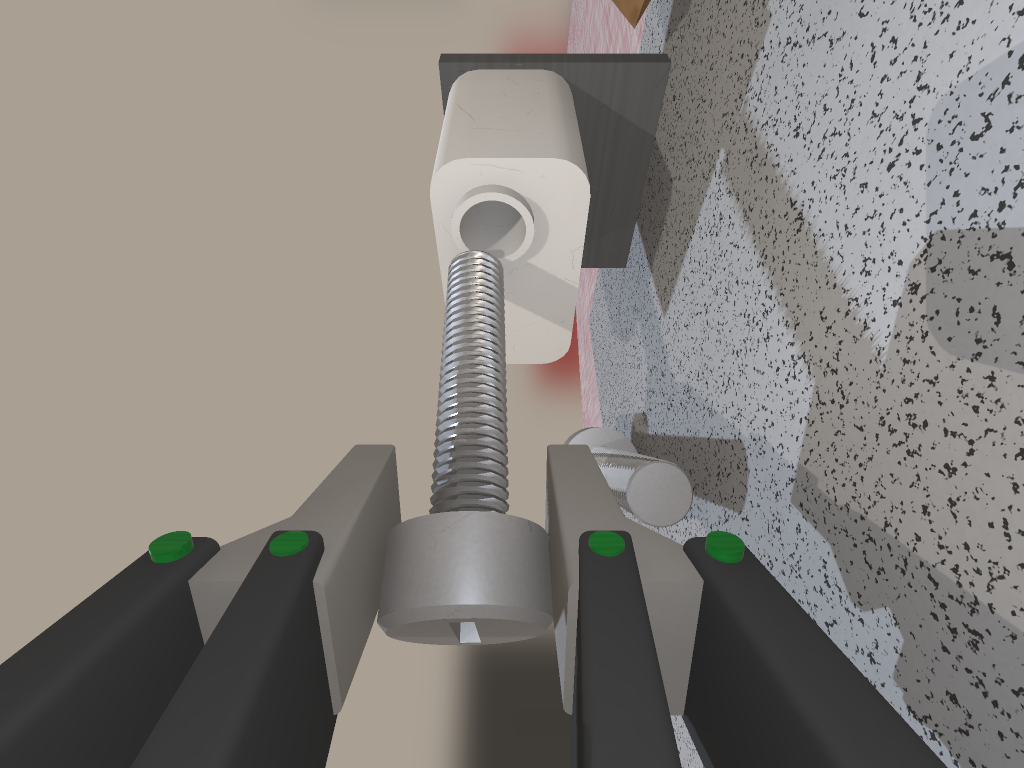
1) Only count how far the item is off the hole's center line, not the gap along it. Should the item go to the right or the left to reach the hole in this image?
The right

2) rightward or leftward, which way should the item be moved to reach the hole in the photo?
rightward

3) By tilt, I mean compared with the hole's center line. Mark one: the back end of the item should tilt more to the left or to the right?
left

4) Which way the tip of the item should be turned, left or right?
It should be turned to the right.

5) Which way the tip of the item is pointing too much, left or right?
It points too much to the left.

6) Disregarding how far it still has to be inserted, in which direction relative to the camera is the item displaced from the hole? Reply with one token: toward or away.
away

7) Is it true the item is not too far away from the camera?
No

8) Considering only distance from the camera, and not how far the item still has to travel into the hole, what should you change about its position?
Move it closer to the camera

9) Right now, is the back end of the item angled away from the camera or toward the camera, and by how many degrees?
Away from the camera, 3.3 degrees
